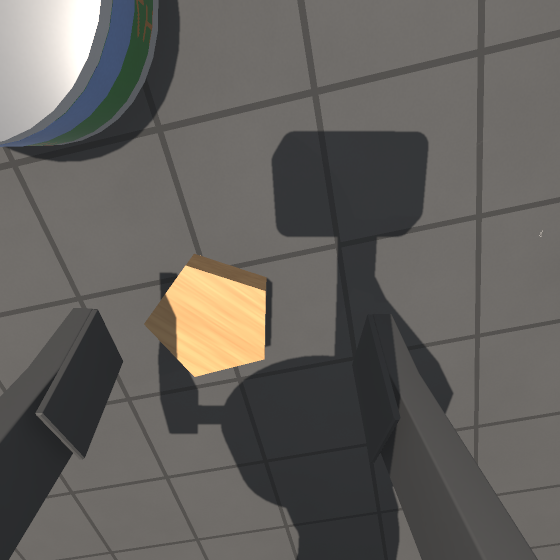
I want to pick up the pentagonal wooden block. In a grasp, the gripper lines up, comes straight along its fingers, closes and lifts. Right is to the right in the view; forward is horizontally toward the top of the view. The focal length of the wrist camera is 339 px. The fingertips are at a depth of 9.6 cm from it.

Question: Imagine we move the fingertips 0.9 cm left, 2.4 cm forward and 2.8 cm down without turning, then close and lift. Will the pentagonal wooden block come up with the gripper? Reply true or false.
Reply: false
